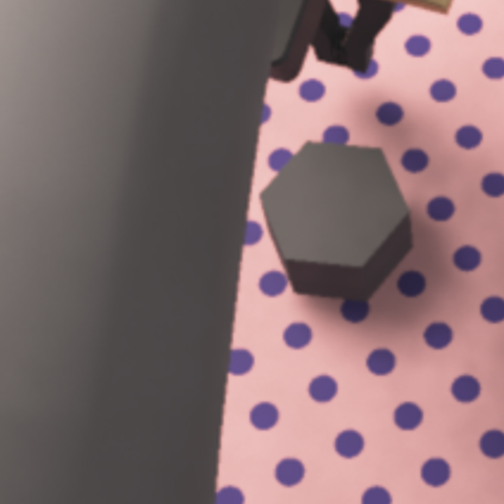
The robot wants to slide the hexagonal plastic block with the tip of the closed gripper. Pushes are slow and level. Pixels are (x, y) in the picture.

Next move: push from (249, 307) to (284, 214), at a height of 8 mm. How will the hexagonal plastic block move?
It slides, and turns clockwise by about 30° (seen from above).

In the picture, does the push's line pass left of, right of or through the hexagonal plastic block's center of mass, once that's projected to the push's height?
Left of it

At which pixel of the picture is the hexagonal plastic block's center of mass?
(337, 221)
